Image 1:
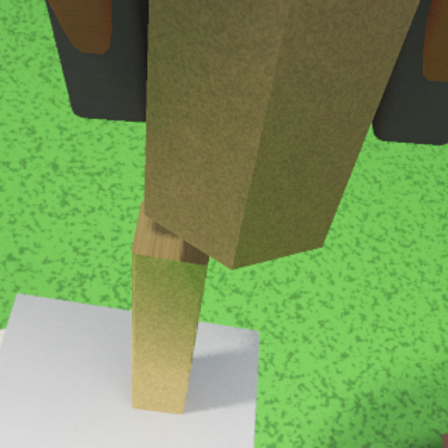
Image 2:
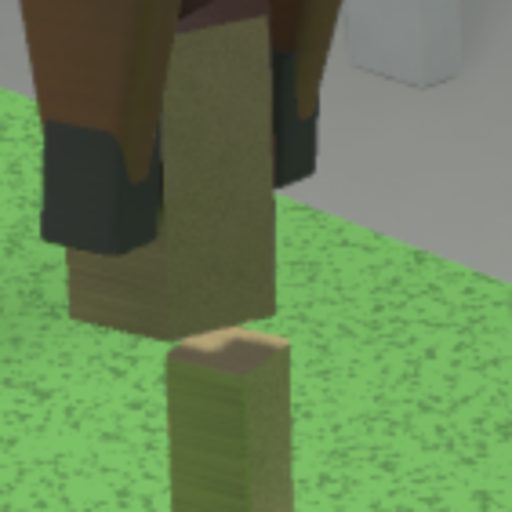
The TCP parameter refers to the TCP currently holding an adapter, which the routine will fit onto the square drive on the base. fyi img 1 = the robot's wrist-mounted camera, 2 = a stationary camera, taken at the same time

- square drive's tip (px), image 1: (174, 232)
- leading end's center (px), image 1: (238, 197)
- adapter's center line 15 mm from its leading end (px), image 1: (256, 105)
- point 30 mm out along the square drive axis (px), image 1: (190, 53)
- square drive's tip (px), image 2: (227, 348)
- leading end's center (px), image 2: (174, 293)
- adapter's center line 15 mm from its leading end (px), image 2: (170, 187)
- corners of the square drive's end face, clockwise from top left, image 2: (161, 357), (211, 321), (292, 339), (243, 376)
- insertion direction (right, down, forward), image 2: [0.04, 0.94, 0.33]
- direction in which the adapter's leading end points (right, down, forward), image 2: [0.04, 0.94, 0.33]
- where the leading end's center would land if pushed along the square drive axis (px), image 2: (177, 372)
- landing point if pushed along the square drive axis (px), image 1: (227, 250)
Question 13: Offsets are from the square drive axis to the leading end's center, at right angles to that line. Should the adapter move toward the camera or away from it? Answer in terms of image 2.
away
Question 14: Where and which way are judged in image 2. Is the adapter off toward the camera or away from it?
toward
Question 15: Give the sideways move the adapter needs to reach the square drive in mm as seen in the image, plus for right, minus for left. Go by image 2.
+6.7 mm
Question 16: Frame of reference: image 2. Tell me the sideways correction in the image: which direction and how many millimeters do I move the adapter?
Right, 6.7 mm
